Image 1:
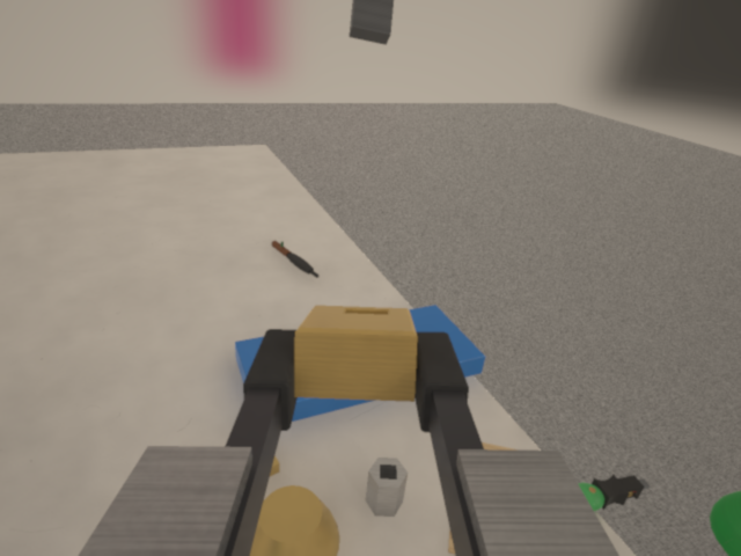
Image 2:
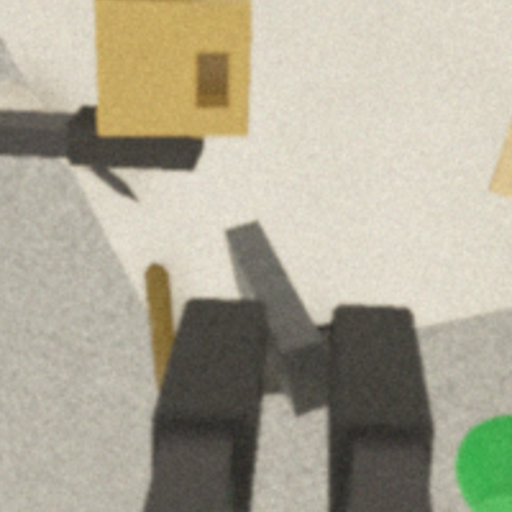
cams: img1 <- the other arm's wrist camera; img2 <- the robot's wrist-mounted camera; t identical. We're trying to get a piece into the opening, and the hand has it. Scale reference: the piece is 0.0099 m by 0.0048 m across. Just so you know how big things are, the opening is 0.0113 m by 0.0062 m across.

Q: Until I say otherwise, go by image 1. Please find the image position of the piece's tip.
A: (369, 36)
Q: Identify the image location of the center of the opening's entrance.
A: (366, 311)
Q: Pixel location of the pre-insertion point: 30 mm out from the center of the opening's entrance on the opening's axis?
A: (370, 197)
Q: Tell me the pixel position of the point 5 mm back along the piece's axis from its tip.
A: (371, 17)
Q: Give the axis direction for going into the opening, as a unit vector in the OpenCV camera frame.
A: [-0.03, 0.99, 0.13]
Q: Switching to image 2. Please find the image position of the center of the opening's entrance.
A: (213, 81)
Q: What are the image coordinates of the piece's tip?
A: (247, 254)
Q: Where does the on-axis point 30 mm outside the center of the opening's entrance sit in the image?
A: (218, 143)
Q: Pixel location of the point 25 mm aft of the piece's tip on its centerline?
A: (304, 369)
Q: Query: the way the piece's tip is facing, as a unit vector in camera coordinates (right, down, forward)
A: [-0.35, -0.47, 0.81]
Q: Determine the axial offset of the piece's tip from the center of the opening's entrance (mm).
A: 70.4 mm
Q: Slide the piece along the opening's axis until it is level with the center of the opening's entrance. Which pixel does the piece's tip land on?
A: (227, 74)
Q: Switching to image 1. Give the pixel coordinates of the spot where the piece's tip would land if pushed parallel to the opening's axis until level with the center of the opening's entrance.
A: (361, 309)
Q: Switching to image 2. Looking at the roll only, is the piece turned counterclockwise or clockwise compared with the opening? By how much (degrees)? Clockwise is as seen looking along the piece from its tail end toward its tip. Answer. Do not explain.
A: Counterclockwise, 13°
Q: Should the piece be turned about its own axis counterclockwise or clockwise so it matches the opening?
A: Clockwise
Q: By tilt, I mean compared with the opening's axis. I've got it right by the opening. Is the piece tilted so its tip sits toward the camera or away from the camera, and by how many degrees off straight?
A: Tip toward the camera, 5°
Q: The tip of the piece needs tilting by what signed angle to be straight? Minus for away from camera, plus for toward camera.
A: -5°
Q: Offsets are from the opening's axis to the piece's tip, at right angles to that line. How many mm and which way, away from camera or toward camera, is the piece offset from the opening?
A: 1.2 mm toward the camera.
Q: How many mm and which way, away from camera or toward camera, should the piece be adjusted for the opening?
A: 1.2 mm away from the camera.
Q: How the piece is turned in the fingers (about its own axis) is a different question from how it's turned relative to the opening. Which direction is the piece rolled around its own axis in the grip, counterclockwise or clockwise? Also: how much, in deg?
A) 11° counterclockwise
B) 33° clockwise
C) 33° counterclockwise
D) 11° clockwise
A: A
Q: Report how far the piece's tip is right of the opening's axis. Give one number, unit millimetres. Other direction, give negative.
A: 2.7
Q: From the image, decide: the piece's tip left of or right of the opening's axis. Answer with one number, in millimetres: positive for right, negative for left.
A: 2.7
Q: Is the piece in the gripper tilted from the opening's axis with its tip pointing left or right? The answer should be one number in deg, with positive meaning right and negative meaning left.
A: -12
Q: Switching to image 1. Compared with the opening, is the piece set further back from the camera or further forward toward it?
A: Further back
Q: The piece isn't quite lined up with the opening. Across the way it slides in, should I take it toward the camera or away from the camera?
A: toward
